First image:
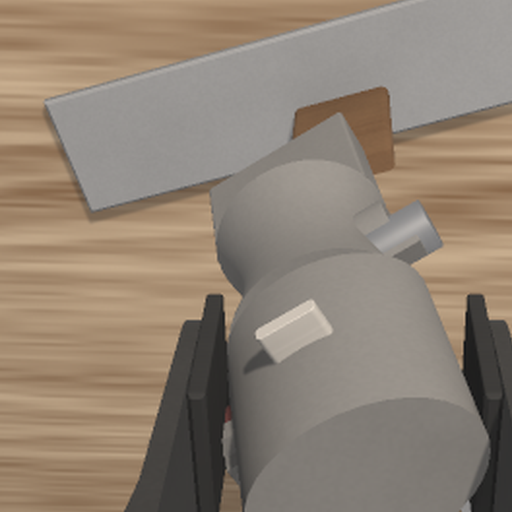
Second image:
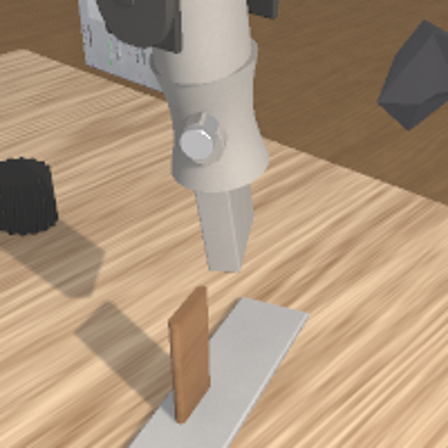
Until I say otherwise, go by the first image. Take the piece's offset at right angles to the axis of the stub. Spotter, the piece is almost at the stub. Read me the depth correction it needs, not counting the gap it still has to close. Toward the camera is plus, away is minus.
-8.2 mm

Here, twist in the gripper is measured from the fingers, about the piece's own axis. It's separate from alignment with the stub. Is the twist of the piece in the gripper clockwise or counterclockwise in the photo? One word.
counterclockwise

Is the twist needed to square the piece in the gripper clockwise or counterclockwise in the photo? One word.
clockwise

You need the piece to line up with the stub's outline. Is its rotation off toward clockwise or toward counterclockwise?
It's off toward counterclockwise.

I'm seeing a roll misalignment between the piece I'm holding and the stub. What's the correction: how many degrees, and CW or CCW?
14° CW

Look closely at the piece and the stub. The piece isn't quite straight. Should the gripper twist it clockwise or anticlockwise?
clockwise

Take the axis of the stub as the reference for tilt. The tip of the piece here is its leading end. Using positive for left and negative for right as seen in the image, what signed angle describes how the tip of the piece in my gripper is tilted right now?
9°

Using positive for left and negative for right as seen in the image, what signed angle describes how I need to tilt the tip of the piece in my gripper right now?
-9°

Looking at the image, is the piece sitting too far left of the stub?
Yes

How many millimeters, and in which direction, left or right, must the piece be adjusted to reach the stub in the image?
9.6 mm, right

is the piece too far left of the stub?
yes
